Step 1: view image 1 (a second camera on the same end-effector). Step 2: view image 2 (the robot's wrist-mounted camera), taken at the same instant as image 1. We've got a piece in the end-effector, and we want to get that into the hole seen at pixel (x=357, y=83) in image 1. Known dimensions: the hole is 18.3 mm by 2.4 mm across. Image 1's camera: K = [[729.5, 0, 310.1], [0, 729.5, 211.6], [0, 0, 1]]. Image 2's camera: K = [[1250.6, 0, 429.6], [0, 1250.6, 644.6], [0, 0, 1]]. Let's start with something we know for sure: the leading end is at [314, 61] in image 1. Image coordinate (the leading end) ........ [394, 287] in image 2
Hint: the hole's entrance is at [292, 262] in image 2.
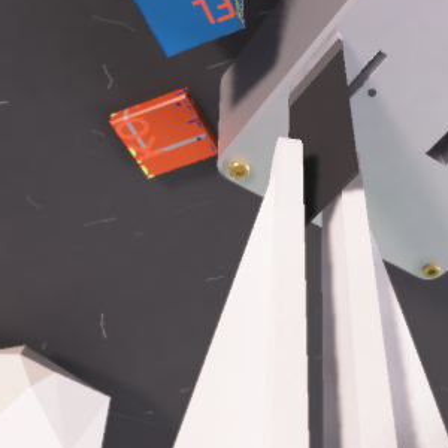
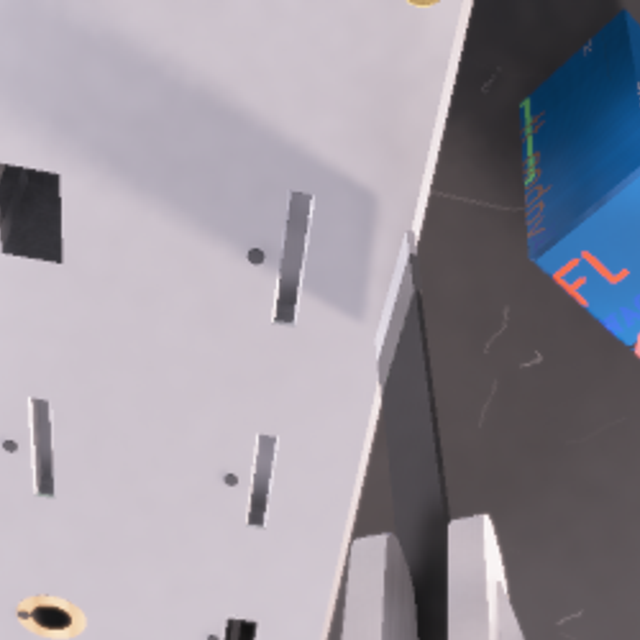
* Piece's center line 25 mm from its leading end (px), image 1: [317, 112]
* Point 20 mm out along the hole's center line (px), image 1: [369, 134]
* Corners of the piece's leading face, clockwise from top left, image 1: [337, 30], [341, 33], [292, 90], [288, 87]
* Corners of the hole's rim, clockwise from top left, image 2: [290, 192], [312, 196], [293, 325], [274, 321]
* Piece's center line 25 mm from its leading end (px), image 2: [411, 444]
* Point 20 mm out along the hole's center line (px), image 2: [277, 371]
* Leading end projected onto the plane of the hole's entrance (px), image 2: [394, 278]
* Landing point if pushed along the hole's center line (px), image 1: [313, 56]
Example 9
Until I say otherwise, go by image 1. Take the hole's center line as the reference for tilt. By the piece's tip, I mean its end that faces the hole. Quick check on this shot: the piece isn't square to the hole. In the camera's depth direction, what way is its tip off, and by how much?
Away from the camera, 8°
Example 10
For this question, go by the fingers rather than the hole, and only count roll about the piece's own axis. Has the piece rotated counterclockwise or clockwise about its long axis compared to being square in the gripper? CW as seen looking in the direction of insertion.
Clockwise
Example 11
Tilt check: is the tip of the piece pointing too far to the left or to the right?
right
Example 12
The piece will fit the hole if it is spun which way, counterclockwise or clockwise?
counterclockwise
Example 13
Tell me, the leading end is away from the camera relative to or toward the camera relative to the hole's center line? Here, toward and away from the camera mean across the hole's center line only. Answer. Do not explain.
Toward
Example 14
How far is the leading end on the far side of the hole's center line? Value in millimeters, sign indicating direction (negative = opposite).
-9
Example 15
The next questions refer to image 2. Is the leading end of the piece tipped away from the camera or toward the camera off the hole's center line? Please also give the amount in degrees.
4° toward
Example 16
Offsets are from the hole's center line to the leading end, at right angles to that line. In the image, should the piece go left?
Yes
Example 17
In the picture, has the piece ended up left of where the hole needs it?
No
